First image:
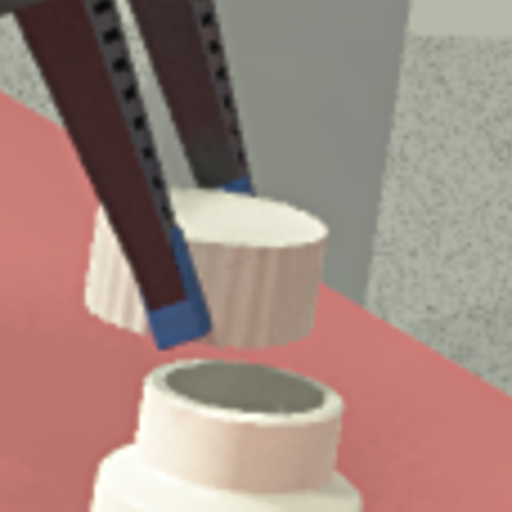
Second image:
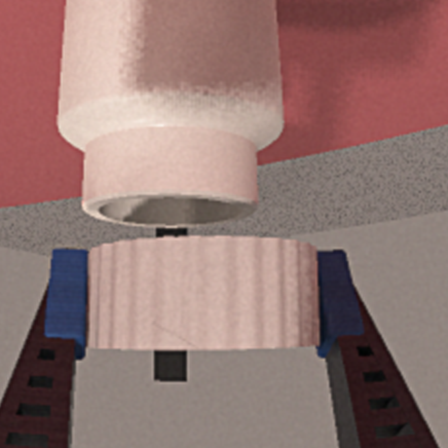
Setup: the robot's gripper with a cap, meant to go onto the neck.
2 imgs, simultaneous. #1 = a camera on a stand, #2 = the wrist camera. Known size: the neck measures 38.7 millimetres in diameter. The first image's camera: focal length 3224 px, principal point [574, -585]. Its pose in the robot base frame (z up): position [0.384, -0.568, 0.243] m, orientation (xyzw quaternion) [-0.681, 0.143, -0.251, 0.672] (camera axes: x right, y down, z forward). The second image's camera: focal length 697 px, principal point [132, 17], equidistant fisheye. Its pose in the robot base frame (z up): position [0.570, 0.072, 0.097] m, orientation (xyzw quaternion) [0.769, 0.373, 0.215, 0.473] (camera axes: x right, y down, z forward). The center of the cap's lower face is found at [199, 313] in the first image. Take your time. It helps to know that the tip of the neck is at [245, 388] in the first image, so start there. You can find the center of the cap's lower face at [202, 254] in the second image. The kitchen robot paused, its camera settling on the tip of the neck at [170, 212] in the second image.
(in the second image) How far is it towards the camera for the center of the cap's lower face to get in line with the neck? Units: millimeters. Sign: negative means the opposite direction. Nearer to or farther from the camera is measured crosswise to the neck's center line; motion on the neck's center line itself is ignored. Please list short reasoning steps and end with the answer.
The second image: leading end at [202, 254], neck at [170, 212]
The first image: leading end at [199, 313], neck at [245, 388]
Let g be the gap along the axis, d the offset away from the second image's camera, and s the offset to the right in the second image
s ≈ 6.8 mm
In the second image it looks 8.4 mm out along the axis: 0.98 g + 0.2 d = 8.4
In the first image it looks -11.3 mm across the axis (right is positive): 1.0 d + 0.1 s = -11.3
Solving: g = 11.0 mm, d = -12.0 mm
So: -12.0
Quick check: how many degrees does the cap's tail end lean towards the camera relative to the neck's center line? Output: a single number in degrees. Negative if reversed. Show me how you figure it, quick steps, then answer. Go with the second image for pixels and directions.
If it were straight, the cap would be seen about 82° from end-on
It's seen about 82° from end-on
Its tail end leans 82 - 82 = 0°
So: 0
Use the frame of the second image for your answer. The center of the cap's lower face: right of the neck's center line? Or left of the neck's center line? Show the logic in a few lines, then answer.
Leading end at [202, 254], neck at [170, 212]
Gap along the axis ≈ 11.0 mm
Pushed straight on, it lands at [202, 201]
Its miss has a component of 32.4 px right
Scale that way ≈ 4.74 px/mm
Offset = 32.4 / 4.74 = 6.8 mm
So: Right
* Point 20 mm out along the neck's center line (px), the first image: [261, 285]
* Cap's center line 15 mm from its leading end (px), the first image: [210, 237]
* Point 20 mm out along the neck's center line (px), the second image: [169, 302]
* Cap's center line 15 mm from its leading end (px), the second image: [202, 328]
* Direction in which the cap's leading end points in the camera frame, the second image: [0.02, -0.89, 0.46]
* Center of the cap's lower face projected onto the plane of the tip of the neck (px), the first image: [190, 369]
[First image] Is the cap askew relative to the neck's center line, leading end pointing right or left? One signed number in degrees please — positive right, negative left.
0
